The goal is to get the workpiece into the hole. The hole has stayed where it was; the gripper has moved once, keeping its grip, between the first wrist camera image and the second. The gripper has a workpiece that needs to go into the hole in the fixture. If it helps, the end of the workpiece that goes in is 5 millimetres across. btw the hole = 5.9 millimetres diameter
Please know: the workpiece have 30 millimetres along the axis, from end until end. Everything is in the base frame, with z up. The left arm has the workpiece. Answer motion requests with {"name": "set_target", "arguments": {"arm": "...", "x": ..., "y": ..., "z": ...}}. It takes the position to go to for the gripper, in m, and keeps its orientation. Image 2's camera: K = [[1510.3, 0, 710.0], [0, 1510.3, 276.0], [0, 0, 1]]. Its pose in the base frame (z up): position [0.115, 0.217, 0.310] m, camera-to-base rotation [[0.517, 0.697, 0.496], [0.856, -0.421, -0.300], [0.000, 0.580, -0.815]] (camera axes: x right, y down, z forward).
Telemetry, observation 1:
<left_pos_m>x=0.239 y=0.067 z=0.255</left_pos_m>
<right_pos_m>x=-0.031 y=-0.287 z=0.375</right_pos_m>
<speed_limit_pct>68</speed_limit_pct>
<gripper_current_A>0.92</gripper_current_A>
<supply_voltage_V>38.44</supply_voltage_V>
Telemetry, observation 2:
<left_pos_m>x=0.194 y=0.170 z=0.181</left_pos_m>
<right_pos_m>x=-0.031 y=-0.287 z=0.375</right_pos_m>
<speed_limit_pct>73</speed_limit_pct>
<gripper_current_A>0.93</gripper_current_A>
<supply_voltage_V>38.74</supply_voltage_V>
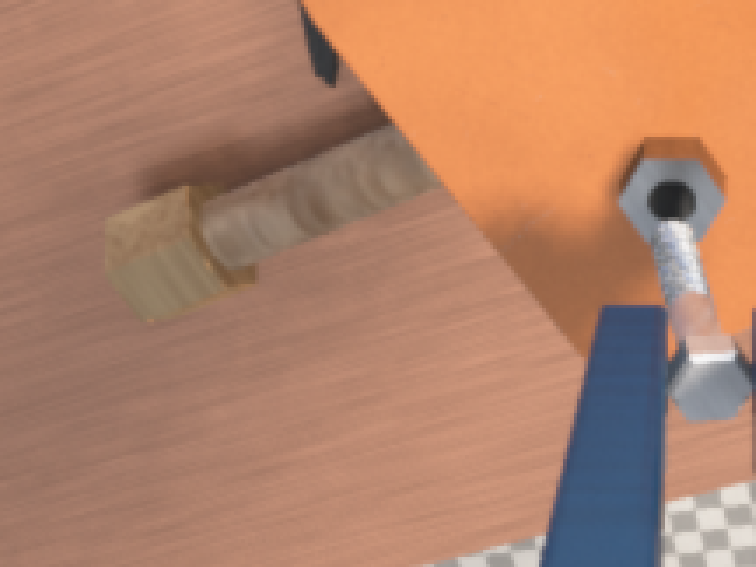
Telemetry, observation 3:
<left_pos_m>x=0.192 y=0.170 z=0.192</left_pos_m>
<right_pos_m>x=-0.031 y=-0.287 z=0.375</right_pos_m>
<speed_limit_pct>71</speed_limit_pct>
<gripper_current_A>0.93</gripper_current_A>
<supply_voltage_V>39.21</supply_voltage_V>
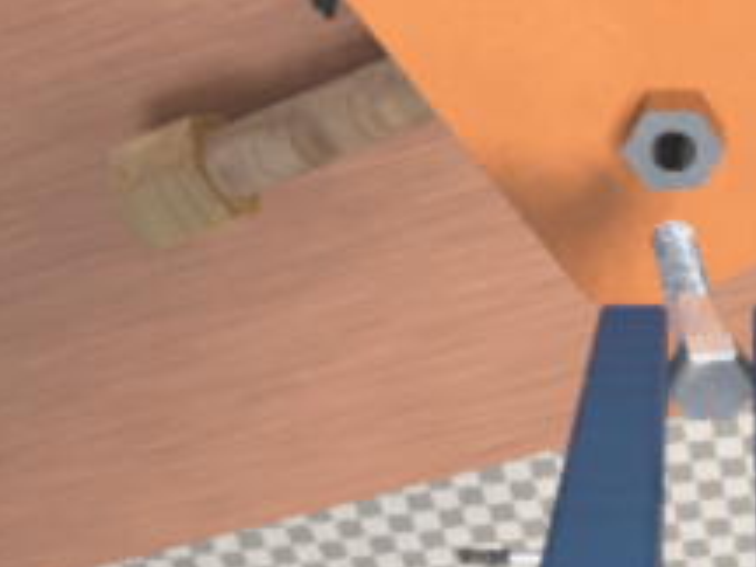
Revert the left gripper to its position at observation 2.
{"name": "set_target", "arguments": {"arm": "left", "x": 0.194, "y": 0.170, "z": 0.181}}

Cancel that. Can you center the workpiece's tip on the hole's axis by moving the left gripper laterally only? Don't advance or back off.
{"name": "set_target", "arguments": {"arm": "left", "x": 0.192, "y": 0.170, "z": 0.192}}
